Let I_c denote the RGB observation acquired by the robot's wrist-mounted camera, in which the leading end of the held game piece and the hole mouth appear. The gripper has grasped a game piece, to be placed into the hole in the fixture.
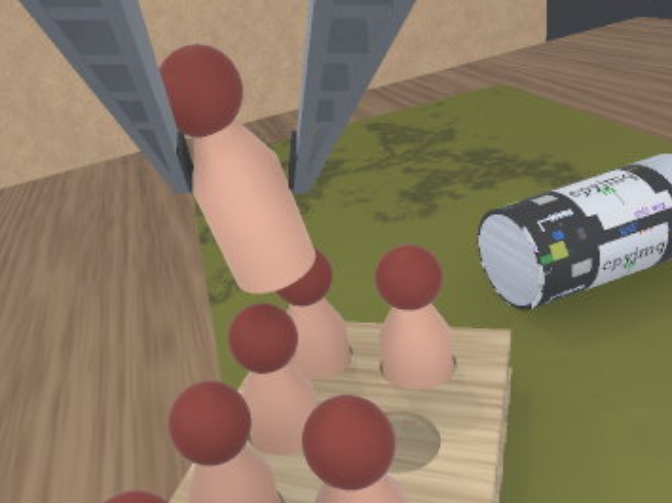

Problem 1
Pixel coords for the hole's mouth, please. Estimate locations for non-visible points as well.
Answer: [396, 440]
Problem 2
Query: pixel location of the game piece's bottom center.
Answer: [276, 268]
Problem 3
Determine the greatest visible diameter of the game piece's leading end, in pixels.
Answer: 79
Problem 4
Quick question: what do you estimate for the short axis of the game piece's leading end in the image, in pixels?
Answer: 39
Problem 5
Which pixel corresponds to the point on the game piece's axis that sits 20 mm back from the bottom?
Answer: [240, 186]
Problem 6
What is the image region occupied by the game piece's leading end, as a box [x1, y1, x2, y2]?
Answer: [240, 245, 314, 293]
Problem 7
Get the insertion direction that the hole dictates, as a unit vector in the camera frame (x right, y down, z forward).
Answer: [0.21, 0.85, 0.49]
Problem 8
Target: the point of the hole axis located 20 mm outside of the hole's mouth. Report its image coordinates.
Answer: [386, 370]
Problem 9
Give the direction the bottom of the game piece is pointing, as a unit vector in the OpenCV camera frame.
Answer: [0.37, 0.78, 0.50]
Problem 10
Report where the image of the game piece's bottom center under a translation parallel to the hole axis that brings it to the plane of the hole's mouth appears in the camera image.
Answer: [310, 419]
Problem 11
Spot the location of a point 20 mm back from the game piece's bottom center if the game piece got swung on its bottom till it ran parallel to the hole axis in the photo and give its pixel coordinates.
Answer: [256, 179]
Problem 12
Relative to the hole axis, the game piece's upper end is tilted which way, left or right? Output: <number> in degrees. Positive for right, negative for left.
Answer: -9.4
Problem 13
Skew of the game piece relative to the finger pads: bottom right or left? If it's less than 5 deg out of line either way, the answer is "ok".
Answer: Right
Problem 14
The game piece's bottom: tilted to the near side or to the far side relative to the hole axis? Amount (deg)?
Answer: 2.9 deg to the far side
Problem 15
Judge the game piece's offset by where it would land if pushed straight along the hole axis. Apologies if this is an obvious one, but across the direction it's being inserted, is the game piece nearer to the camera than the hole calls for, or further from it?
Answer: further
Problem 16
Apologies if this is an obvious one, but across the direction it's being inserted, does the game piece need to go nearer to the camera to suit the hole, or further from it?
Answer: nearer
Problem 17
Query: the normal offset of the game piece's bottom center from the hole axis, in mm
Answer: 22
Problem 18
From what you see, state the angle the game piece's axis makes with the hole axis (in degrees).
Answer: 9.8
